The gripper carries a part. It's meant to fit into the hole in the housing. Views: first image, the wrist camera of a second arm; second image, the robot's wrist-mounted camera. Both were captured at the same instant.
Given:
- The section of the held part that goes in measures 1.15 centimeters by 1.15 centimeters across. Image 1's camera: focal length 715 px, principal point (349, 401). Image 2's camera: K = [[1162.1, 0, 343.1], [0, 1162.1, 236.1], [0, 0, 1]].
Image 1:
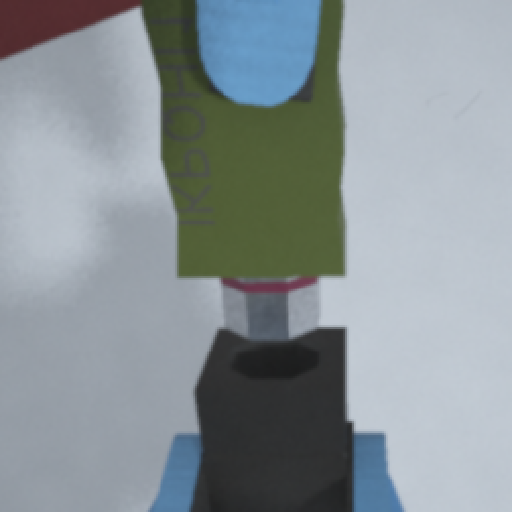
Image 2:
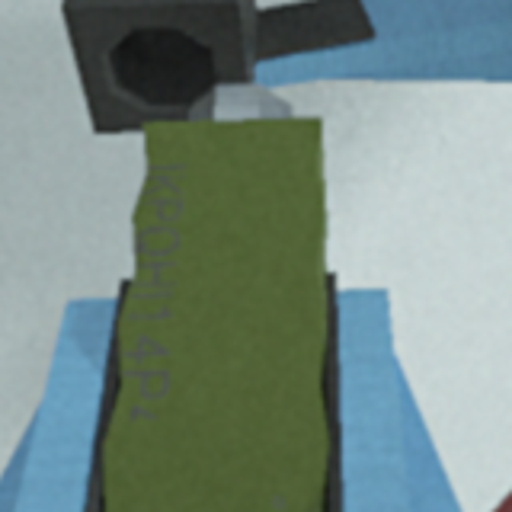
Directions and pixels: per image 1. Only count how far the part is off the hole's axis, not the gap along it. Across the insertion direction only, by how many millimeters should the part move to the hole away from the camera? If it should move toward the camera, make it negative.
+10 mm
